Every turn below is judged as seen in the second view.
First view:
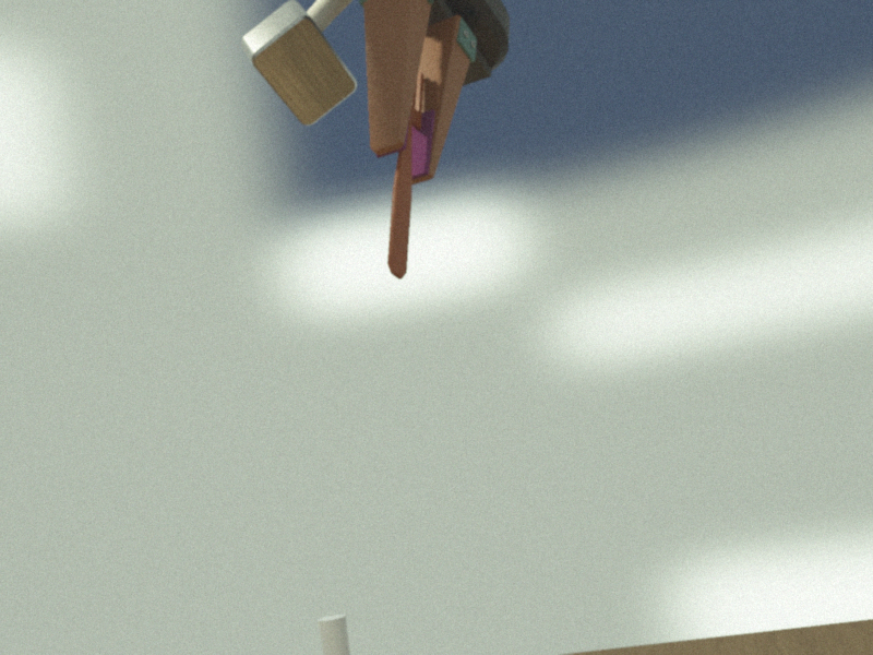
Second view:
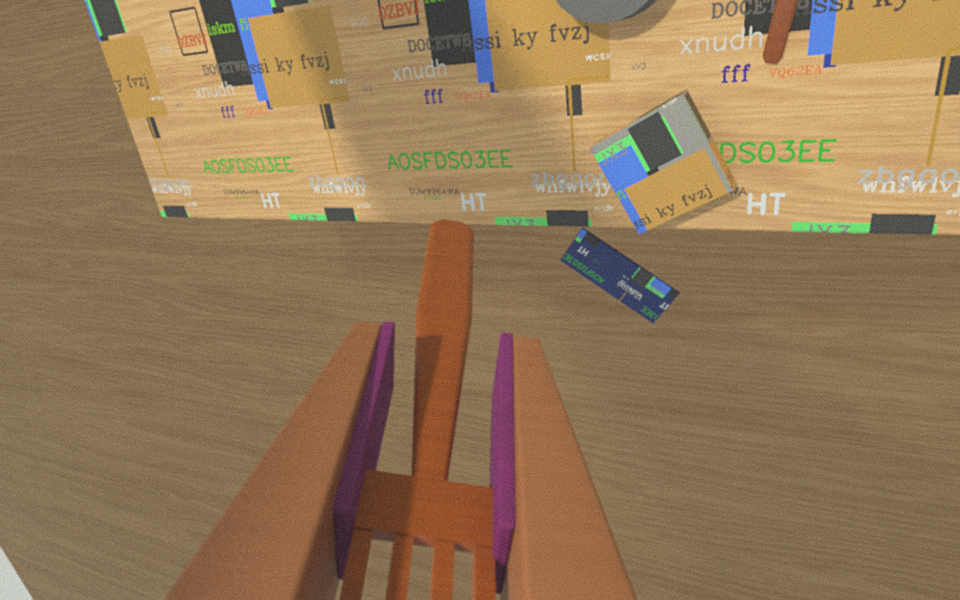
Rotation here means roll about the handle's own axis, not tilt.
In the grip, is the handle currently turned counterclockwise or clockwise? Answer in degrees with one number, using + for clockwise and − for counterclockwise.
6
